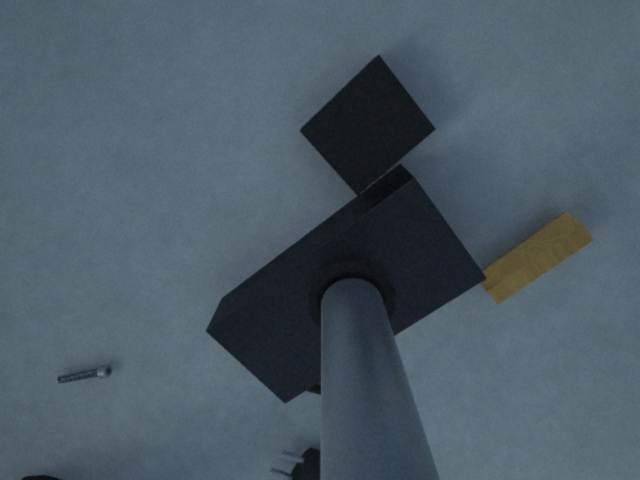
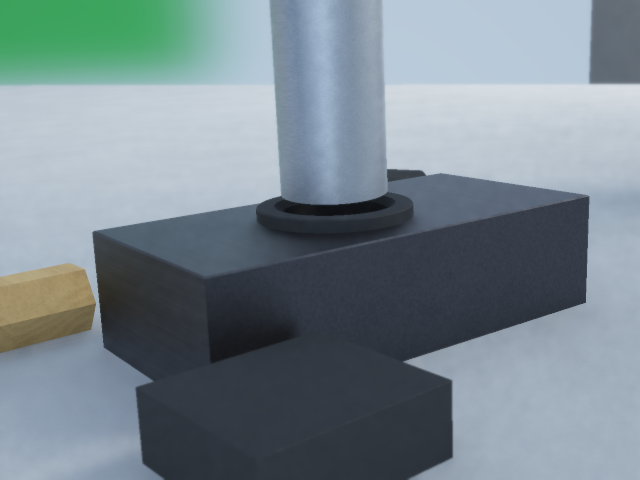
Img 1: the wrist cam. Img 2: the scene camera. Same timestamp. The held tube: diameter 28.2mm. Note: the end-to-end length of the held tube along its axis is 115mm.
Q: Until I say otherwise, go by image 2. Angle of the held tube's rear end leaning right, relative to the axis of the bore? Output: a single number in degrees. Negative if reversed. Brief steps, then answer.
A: Tip at (334, 191)
30 mm back along its center line: (329, 77)
If it were straight, that would be at (330, 76)
The difference has a component of 1.0 px left
At about 3.91 px/mm, that's 1.0 / 3.91 = 0.3 mm
Its rear end leans asin(0.3 / 30) = 1° that way, so its tip points right
So: -1
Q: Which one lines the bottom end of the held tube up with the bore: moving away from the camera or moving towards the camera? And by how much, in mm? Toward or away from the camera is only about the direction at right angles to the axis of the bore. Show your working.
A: Image 2: tip at (334, 191), bore at (334, 203)
Image 1: tip at (351, 306), bore at (351, 302)
Let g be the gap along the axis, d the offset away from image 2's camera, and s the offset to the right in image 2
s ≈ 0.0 mm
In image 2 it looks 3.0 mm out along the axis: 0.98 g + 0.19 d = 3.0
In image 1 it looks 1.6 mm out along the axis: 0.53 g + 0.84 d - 0.09 s = 1.6
Solving: g = 3.1 mm, d = 0.0 mm
So: 0.0 mm
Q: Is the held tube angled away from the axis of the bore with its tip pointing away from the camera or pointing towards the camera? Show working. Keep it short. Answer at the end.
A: If it were straight, the held tube would be seen about 80° from end-on
It's seen about 77° from end-on
Its rear end leans 80 - 77 = 3° towards the camera, so its tip points away from the camera
So: Away
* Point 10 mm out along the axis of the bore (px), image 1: (352, 314)
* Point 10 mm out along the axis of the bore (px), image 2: (333, 166)
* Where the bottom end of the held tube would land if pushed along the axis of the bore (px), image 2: (334, 203)
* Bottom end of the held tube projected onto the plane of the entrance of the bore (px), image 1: (351, 302)
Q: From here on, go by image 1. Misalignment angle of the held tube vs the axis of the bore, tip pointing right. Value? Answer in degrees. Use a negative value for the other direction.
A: -1
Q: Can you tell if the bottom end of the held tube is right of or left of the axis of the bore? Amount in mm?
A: 0.0 mm
